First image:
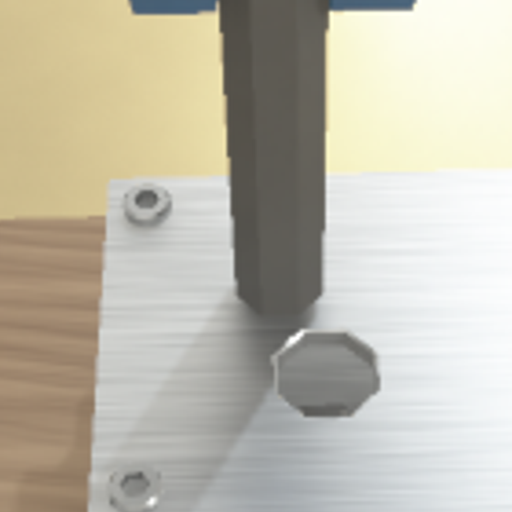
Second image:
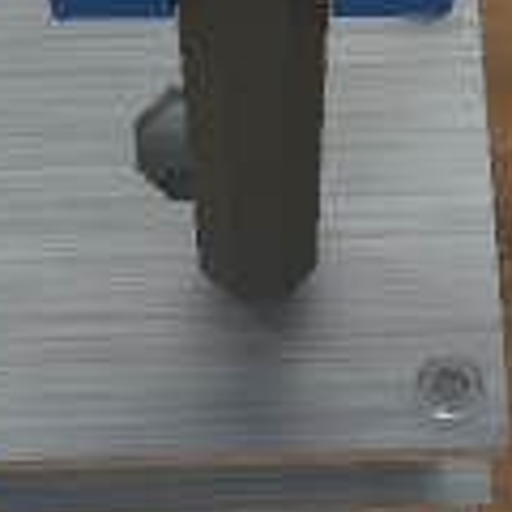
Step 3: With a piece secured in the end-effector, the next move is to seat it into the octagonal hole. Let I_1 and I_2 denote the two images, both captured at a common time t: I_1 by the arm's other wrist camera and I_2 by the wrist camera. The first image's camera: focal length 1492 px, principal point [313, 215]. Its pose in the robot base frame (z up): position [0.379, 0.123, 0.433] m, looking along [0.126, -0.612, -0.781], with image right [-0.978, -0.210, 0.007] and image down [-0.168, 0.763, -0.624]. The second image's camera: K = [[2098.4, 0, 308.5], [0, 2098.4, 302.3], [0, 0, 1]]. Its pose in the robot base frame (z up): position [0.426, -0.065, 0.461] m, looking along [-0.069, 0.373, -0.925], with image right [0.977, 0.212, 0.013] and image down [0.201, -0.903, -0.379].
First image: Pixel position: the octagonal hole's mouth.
[326, 372]
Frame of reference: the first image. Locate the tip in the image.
[279, 283]
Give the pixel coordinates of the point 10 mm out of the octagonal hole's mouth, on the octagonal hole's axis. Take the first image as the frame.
[327, 327]
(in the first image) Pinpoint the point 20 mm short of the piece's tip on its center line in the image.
[277, 183]
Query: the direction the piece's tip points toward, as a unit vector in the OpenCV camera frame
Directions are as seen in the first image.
[-0.01, 0.63, 0.78]
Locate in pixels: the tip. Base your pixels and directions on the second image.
[257, 247]
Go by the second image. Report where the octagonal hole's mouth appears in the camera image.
[198, 141]
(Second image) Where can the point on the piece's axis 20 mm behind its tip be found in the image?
[255, 156]
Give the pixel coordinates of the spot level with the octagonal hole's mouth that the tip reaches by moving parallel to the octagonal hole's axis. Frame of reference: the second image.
[257, 256]
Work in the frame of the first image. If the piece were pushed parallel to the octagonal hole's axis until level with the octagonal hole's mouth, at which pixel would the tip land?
[279, 292]
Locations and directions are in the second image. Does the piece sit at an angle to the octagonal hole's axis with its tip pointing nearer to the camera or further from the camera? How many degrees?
0°
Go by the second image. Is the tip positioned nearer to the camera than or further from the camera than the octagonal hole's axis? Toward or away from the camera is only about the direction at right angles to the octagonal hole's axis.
Nearer
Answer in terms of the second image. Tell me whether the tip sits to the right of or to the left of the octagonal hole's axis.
Right
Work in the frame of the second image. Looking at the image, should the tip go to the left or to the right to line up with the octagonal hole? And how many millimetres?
5 mm left
